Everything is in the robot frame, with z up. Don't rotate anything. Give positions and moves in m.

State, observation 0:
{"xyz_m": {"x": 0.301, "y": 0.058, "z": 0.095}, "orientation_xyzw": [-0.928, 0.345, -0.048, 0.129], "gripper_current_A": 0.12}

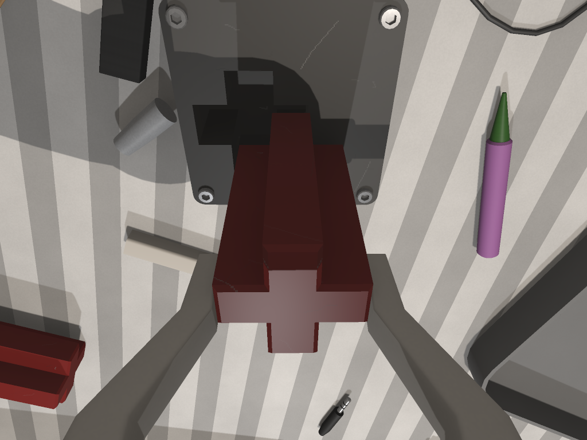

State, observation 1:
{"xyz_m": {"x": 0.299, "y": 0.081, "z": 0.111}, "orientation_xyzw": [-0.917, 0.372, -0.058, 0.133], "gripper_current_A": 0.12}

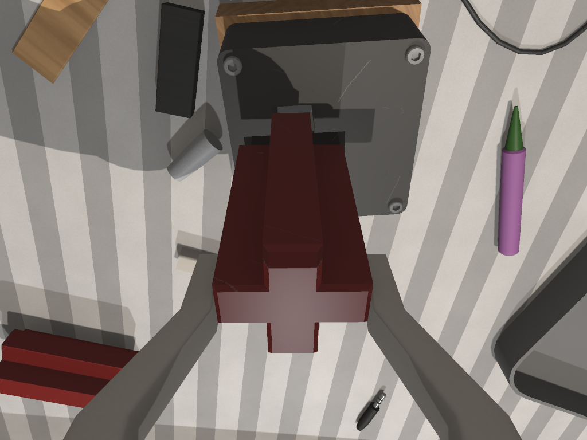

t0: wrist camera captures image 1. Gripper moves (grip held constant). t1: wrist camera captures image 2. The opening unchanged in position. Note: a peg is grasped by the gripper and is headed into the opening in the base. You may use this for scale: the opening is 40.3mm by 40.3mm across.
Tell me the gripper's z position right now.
0.111

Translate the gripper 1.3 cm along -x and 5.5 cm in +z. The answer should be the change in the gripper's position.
{"x": -0.013, "y": 0.000, "z": 0.055}
